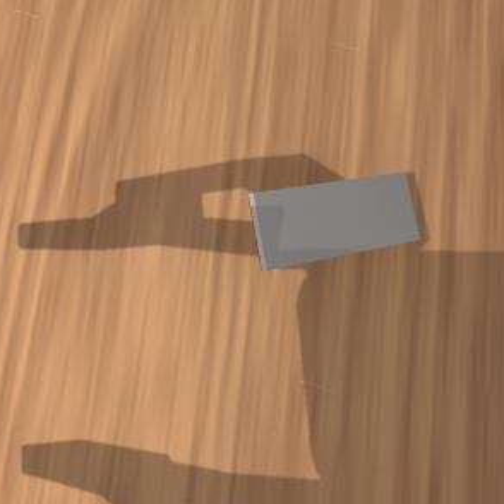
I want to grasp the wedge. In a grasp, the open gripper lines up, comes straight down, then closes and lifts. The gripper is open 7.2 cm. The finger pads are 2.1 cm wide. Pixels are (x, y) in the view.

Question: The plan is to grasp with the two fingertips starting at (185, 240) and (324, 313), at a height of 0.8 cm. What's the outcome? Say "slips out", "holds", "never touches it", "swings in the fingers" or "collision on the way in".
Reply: slips out
